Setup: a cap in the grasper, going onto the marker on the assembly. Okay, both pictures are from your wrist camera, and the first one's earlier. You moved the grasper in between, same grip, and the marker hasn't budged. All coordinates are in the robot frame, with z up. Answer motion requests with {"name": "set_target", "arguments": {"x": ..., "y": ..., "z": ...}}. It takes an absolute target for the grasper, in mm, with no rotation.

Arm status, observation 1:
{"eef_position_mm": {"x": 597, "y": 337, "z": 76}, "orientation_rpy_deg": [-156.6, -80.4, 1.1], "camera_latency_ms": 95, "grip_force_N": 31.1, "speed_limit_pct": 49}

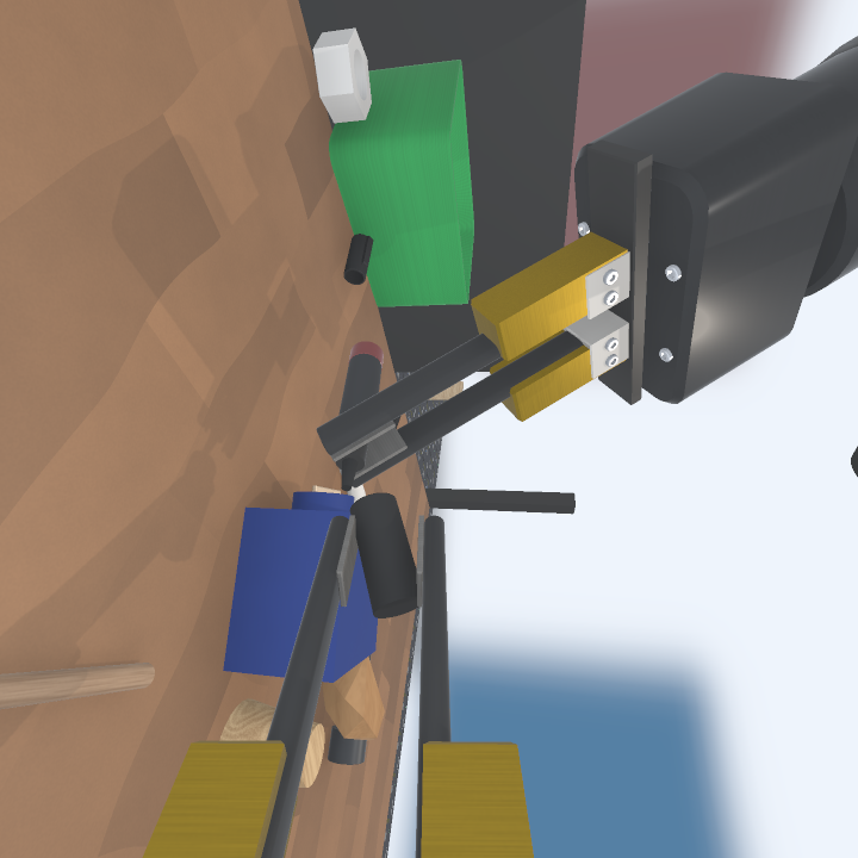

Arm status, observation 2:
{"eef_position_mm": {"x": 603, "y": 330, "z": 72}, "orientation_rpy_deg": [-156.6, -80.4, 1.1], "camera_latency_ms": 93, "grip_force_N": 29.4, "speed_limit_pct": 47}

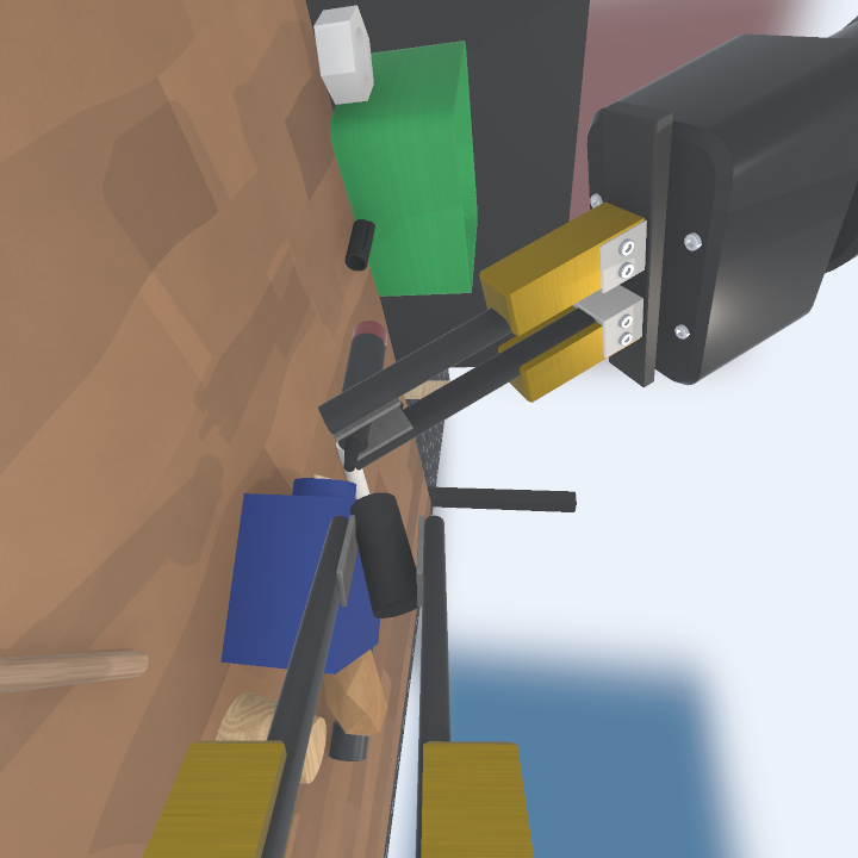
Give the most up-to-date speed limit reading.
47%
